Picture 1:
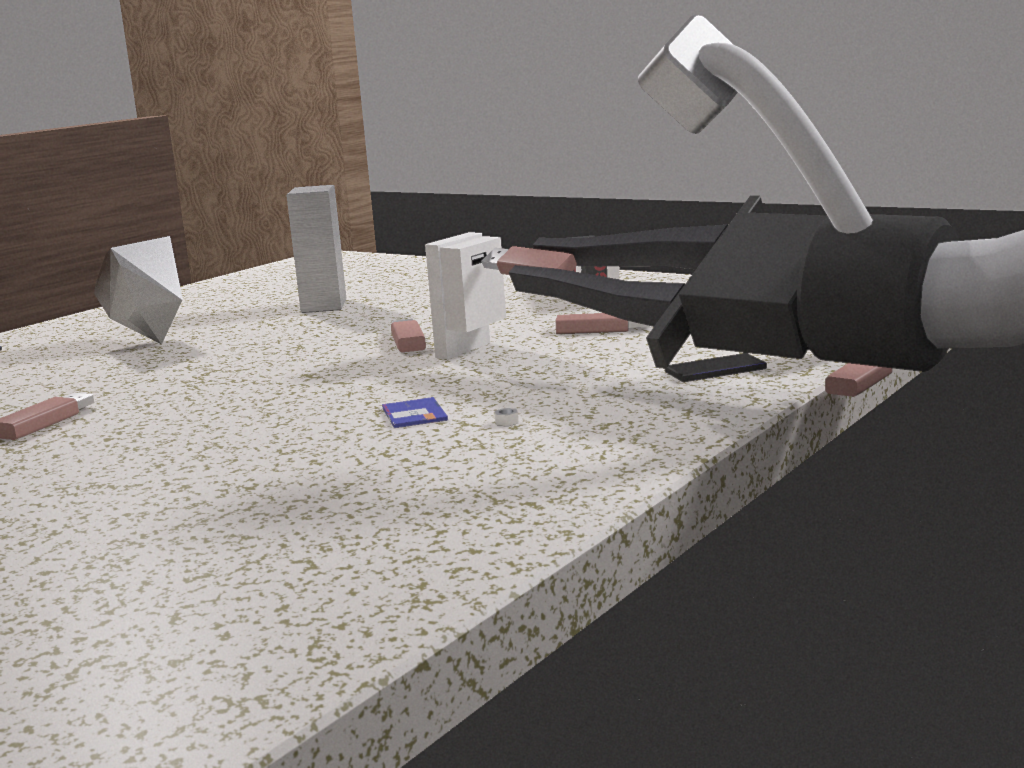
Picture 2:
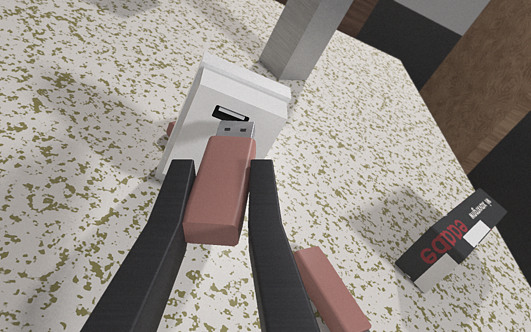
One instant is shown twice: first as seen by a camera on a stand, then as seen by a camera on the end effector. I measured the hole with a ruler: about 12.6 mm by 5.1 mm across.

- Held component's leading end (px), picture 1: [489, 257]
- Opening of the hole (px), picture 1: [479, 258]
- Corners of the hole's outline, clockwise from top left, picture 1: [470, 256], [486, 251], [487, 261], [471, 266]
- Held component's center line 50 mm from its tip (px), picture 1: [564, 268]
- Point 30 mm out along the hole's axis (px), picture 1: [526, 262]
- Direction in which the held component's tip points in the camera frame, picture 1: [-0.74, -0.17, 0.65]
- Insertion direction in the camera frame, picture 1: [-0.79, -0.12, 0.60]
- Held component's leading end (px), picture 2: [237, 126]
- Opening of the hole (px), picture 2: [230, 116]
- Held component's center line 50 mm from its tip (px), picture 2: [210, 231]
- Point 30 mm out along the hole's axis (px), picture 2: [224, 170]
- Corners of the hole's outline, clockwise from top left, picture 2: [216, 104], [250, 117], [244, 128], [211, 116]
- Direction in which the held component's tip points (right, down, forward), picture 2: [0.09, -0.61, 0.79]
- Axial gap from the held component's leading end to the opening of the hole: 4.3 mm
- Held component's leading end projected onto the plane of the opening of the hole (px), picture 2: [238, 119]
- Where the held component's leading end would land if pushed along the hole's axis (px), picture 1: [482, 257]
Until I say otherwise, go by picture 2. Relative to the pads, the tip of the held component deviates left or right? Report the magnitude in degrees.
Right, 5 degrees
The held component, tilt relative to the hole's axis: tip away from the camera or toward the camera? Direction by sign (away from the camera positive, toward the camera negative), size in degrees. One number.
0
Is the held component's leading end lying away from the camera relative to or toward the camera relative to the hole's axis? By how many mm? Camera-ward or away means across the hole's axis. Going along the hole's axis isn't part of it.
Away, 0.7 mm
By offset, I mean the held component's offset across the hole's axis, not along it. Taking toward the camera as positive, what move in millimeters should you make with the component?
0.7 mm
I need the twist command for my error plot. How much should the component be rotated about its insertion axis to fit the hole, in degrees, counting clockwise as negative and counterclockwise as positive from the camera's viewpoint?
-25°
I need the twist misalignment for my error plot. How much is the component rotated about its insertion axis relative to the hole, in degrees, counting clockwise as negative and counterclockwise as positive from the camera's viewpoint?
25°
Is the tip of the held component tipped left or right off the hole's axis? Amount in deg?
Right, 5 degrees
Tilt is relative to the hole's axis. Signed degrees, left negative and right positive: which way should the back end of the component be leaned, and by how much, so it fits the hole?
+5°
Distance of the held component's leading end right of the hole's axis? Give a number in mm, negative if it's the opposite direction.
2.8
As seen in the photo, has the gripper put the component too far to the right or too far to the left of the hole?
It has put it too far to the right.
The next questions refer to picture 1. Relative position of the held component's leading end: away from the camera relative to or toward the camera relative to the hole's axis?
Away
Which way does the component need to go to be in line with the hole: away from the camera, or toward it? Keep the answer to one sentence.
It needs to go toward the camera.
